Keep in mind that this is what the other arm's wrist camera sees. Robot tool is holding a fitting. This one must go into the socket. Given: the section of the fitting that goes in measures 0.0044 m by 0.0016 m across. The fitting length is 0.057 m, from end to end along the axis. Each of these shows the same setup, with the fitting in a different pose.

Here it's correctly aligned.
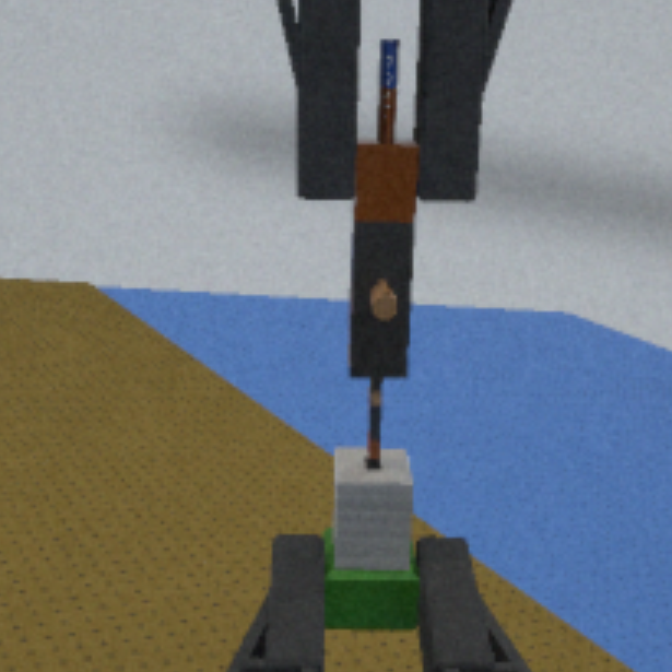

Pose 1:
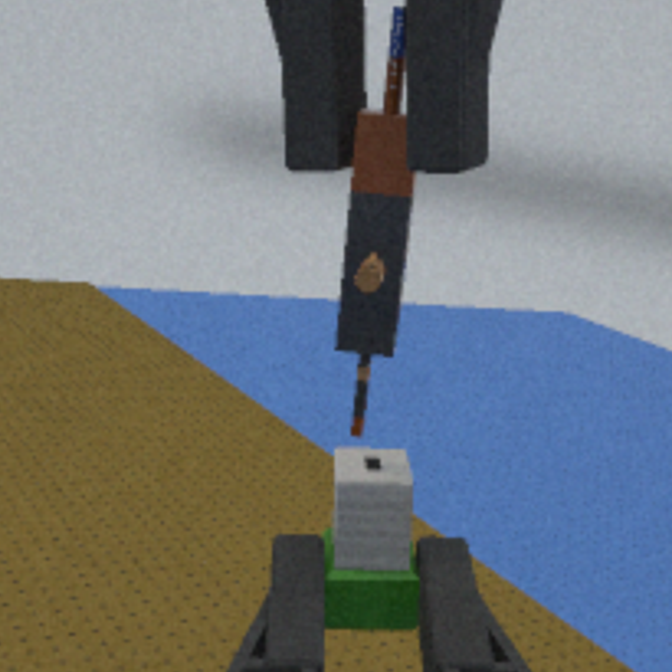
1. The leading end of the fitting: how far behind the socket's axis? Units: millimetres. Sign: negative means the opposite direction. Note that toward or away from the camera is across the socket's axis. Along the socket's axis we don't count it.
-1
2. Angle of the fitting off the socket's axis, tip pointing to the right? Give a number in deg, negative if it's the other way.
-4
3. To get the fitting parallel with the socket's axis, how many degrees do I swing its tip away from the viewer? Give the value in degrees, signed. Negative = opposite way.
0
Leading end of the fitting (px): [357, 432]

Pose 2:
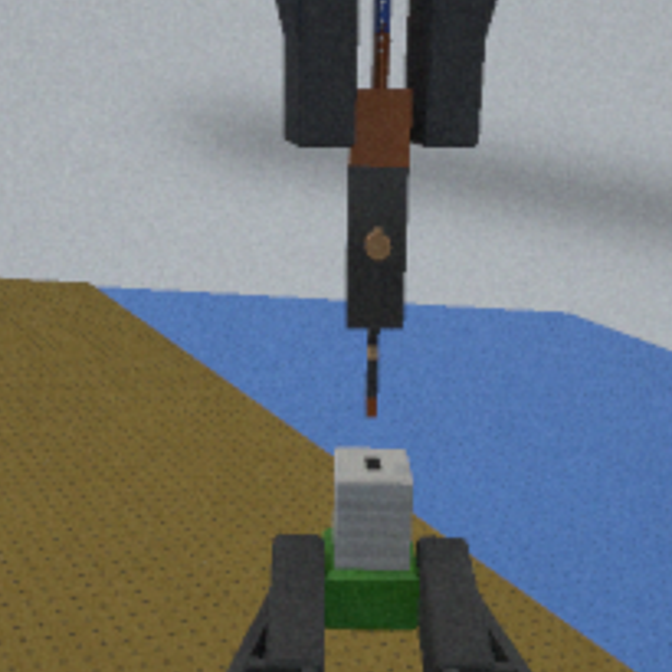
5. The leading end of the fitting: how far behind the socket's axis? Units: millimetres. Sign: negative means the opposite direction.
-1
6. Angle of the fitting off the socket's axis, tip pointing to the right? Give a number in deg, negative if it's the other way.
+1
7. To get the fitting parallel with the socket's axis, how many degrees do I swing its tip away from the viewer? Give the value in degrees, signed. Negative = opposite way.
+6
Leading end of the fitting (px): [371, 414]

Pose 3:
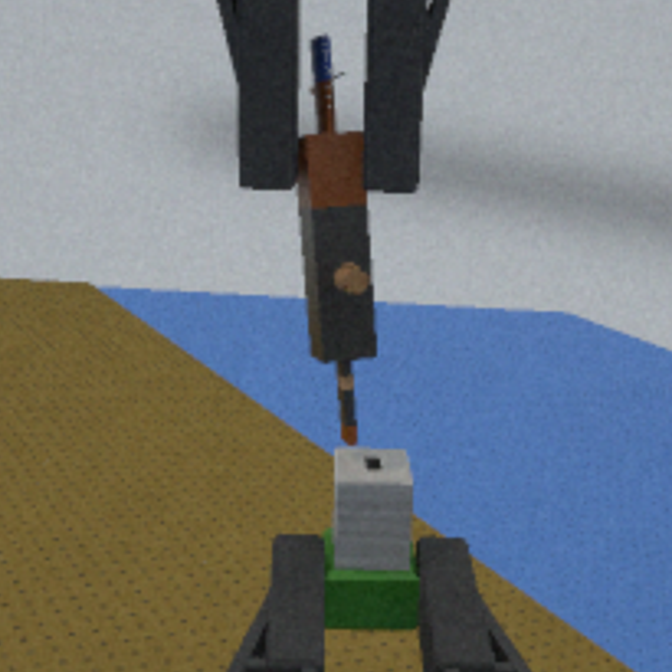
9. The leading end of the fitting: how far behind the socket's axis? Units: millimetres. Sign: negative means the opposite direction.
+3
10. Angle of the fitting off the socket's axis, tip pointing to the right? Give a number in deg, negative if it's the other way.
+6
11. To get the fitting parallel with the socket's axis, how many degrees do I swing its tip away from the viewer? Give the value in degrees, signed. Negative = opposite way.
+7
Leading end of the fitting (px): [349, 442]
